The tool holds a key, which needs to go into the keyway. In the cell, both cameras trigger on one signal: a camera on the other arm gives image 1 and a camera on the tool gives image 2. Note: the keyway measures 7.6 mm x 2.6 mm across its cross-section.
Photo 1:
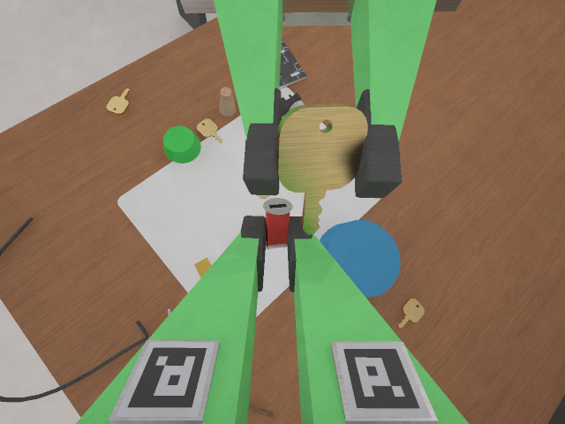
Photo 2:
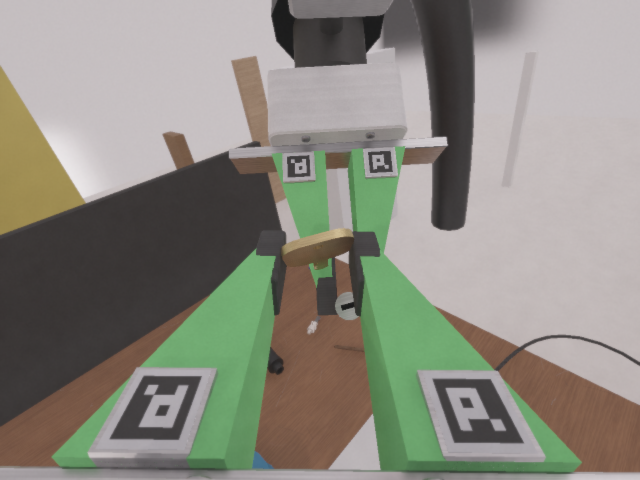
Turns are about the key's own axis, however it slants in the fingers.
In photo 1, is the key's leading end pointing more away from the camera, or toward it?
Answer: Away

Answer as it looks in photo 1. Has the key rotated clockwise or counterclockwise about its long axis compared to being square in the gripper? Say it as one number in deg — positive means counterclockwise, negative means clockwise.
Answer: 16

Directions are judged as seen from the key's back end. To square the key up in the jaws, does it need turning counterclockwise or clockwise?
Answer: Clockwise

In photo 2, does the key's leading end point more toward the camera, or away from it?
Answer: Away

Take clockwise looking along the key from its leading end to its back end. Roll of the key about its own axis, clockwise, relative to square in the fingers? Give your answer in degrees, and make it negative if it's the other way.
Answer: 16
